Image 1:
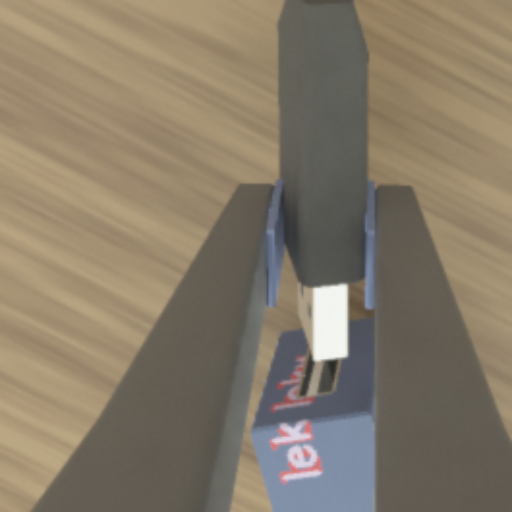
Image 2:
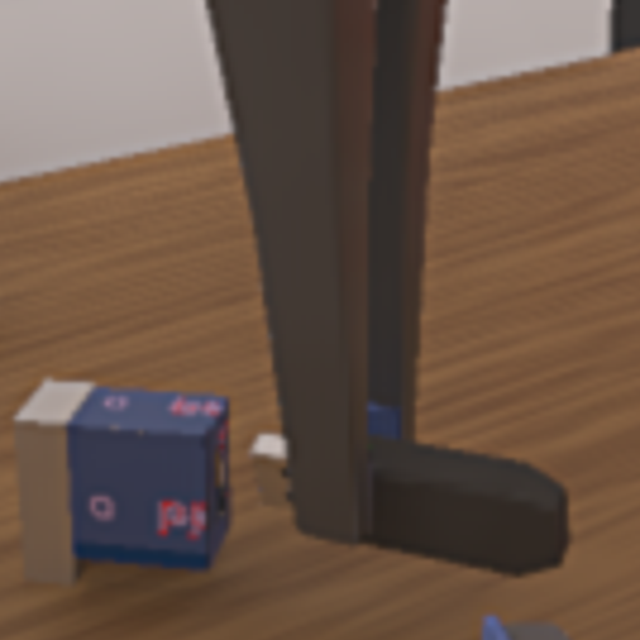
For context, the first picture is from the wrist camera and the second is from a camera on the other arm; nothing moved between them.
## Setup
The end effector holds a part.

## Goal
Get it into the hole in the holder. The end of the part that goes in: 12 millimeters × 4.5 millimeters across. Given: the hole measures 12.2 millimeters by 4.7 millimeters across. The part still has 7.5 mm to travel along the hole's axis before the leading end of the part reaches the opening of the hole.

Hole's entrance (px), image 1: (321, 368)
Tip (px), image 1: (322, 335)
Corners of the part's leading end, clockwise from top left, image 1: (298, 314), (329, 310), (347, 357), (314, 362)
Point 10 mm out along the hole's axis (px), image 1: (304, 305)
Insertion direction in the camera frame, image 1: [0.23, 0.95, 0.22]
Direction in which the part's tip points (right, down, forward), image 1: [-0.01, 0.97, 0.24]
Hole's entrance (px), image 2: (219, 482)
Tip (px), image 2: (261, 469)
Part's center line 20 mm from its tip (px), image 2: (378, 492)
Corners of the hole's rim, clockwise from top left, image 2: (221, 442), (223, 510), (217, 522), (215, 454)
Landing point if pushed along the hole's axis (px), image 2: (215, 465)
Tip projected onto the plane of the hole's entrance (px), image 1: (335, 383)

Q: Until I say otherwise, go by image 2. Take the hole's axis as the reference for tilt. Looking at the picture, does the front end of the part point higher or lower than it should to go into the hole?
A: higher

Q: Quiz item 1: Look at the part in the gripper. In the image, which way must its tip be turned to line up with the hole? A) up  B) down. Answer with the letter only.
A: B

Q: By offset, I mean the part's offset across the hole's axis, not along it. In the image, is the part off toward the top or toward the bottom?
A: Top

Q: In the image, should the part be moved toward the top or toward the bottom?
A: Bottom

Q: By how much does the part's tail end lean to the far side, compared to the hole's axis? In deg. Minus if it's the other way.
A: -12

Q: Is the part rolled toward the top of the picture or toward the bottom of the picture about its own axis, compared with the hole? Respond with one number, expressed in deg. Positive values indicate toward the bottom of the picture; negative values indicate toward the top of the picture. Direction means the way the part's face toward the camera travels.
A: 19

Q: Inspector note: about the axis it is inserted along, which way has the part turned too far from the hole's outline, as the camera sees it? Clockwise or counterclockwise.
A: counterclockwise

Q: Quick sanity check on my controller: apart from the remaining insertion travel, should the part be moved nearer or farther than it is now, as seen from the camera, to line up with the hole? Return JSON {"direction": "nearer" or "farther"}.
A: {"direction": "farther"}

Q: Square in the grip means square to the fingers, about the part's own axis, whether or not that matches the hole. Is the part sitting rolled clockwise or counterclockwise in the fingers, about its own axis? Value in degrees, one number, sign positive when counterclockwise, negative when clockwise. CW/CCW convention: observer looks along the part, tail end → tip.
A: 14

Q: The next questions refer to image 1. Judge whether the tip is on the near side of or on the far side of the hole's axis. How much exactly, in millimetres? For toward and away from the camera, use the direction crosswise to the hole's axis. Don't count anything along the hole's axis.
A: 4.8 mm to the near side

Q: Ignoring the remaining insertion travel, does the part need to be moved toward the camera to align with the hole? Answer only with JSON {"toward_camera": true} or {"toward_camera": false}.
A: {"toward_camera": false}
